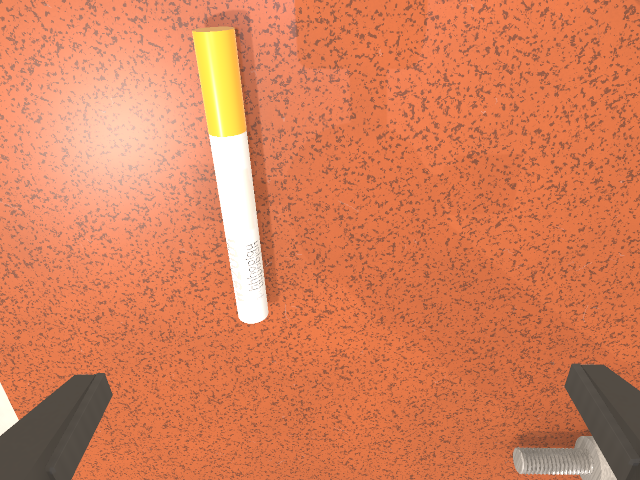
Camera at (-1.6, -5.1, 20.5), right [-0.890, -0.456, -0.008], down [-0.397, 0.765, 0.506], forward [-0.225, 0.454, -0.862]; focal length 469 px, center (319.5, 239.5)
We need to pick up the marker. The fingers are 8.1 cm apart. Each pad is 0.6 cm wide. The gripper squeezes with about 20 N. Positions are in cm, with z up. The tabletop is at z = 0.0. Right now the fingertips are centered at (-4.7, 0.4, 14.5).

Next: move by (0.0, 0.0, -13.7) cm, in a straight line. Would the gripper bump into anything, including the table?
Yes.

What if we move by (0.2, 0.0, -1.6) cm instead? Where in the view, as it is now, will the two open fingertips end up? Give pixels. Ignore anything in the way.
(130, 318) and (522, 309)

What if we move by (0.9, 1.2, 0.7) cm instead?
(23, 440) and (492, 432)
